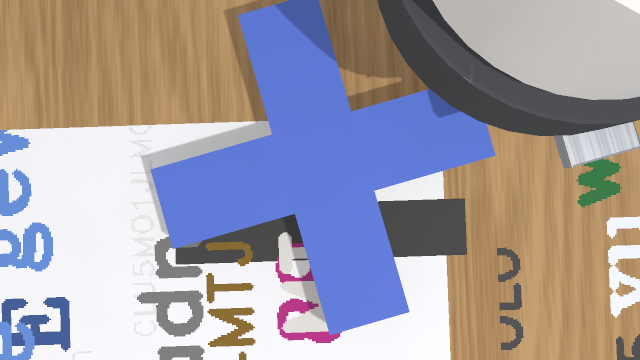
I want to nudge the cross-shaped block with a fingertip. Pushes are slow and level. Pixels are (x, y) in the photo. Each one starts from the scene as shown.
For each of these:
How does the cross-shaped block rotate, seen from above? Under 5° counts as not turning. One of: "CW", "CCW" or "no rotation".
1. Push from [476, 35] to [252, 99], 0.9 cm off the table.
CCW
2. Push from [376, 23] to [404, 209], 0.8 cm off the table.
CW
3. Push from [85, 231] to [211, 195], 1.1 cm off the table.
no rotation
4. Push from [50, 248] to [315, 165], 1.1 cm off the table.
no rotation
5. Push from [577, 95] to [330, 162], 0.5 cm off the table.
no rotation
